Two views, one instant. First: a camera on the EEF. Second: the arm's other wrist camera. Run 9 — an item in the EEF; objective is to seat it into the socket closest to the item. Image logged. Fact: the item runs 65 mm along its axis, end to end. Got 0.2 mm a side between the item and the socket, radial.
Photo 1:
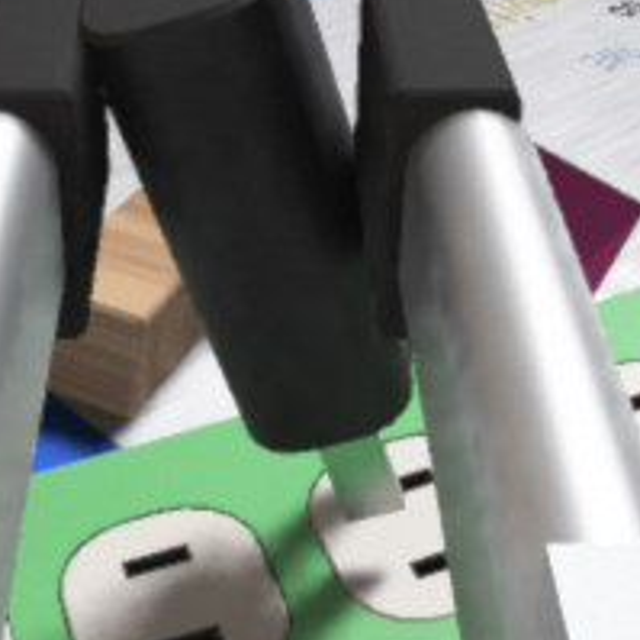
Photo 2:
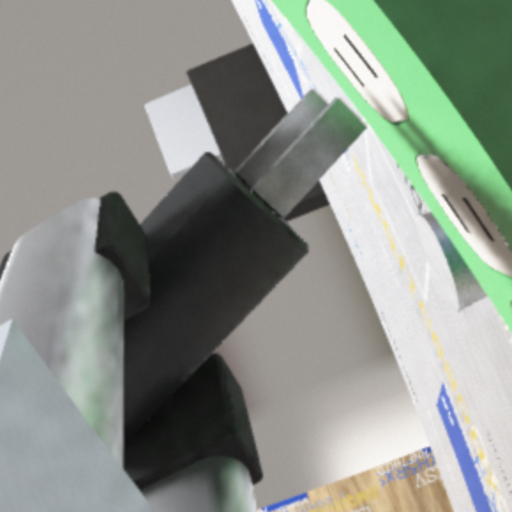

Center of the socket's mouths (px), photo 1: (423, 521)
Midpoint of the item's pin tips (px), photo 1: (371, 470)
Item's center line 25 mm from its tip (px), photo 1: (308, 298)
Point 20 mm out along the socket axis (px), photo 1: (411, 380)
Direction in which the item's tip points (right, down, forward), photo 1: [0.30, 0.81, 0.49]
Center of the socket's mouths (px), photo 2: (354, 62)
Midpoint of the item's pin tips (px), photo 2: (339, 105)
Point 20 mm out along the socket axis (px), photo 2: (248, 142)
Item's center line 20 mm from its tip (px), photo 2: (252, 199)
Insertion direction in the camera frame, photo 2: [0.77, -0.58, -0.25]
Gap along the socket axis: 5.2 mm
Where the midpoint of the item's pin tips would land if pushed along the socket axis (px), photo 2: (365, 85)
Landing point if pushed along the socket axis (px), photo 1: (375, 504)
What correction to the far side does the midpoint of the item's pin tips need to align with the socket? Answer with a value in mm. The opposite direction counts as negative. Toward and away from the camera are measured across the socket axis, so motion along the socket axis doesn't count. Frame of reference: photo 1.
-3.4
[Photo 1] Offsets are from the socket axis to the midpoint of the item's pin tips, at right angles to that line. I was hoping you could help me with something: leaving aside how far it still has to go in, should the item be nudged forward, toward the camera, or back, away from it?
forward
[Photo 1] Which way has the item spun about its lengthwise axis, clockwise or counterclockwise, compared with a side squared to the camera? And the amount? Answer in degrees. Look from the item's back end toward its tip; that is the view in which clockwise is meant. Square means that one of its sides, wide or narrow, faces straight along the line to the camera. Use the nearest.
9° clockwise
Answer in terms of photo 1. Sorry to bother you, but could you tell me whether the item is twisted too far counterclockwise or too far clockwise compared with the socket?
Clockwise
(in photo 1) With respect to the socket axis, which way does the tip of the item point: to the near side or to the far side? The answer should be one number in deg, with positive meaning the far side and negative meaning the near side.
+3
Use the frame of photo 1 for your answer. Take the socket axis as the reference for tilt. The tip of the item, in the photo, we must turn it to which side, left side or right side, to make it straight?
left
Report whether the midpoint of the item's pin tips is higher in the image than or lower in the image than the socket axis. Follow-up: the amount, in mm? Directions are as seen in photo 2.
3.8 mm lower
